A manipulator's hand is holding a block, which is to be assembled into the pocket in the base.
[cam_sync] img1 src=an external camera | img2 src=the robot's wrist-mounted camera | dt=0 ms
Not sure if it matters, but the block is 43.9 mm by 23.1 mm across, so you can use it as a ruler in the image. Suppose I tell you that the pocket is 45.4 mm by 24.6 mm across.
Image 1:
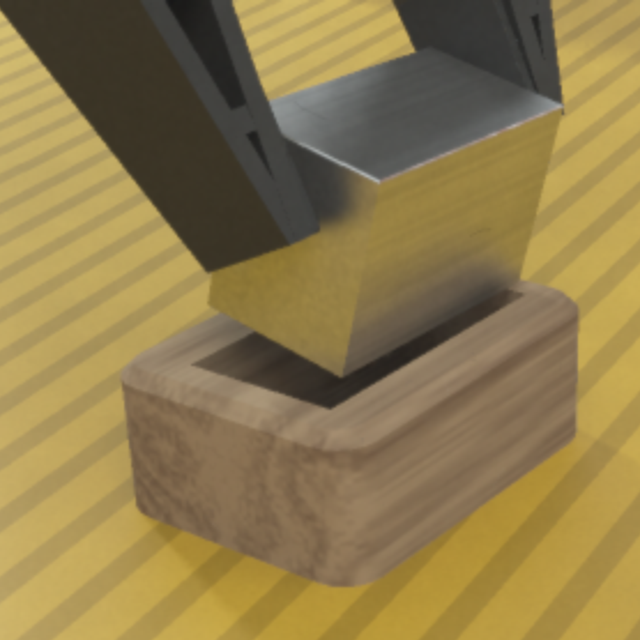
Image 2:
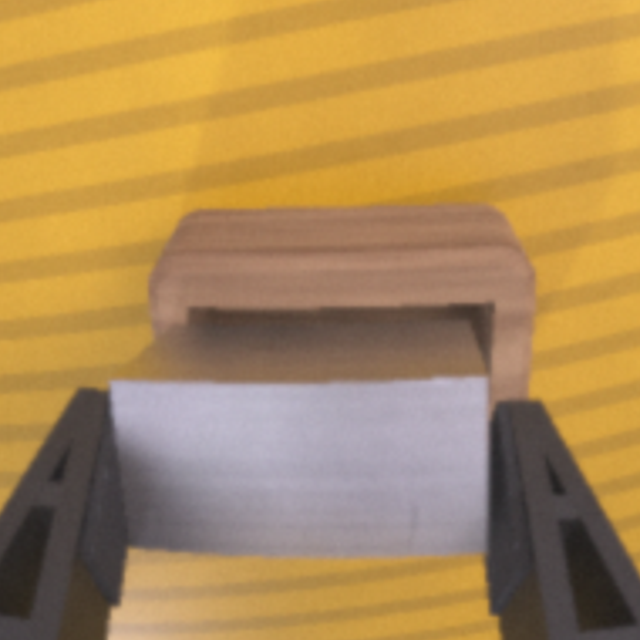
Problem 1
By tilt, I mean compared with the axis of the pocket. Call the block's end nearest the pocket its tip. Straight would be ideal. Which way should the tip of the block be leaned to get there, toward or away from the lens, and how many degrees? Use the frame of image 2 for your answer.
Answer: Toward the lens, 13°
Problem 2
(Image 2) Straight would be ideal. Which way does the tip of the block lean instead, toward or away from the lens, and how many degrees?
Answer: Away from the lens, 13°
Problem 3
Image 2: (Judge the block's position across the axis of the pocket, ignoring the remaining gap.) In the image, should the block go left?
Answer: No
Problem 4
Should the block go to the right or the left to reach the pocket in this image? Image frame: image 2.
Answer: The right
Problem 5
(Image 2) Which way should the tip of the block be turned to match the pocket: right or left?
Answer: Left
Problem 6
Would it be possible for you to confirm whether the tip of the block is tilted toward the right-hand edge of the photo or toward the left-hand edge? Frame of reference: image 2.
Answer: It is tilted toward the right-hand edge.
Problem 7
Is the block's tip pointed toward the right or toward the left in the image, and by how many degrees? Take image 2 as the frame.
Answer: Toward the right, 4°
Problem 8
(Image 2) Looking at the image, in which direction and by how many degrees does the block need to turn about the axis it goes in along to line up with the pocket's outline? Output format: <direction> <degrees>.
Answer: clockwise 2
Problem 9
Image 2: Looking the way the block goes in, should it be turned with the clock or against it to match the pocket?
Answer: With it
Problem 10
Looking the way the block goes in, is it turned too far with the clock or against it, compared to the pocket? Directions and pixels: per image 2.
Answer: Against it
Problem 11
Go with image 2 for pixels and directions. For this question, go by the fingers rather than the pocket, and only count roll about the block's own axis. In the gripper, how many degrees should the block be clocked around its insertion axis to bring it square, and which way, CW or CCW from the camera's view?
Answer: 4° CW
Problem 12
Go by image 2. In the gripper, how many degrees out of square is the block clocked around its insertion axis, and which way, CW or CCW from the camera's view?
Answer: 4° CCW
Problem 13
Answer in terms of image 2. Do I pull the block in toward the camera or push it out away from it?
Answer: Pull it in toward the camera, 1.3 mm.
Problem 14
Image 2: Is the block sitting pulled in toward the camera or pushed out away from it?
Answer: Pushed out away from the camera, 1.3 mm.
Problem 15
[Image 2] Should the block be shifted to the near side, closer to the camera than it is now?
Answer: Yes
